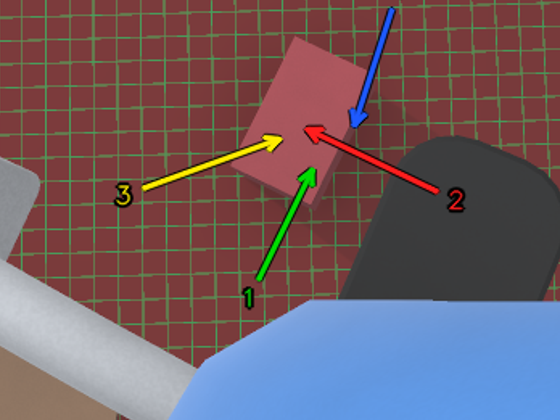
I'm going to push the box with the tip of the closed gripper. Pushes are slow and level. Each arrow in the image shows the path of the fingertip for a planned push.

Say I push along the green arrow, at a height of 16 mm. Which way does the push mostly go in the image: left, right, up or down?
up

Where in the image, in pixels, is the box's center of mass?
(305, 126)

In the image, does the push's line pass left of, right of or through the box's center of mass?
Right of it

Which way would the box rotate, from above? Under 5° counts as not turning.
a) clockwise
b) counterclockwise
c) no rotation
b
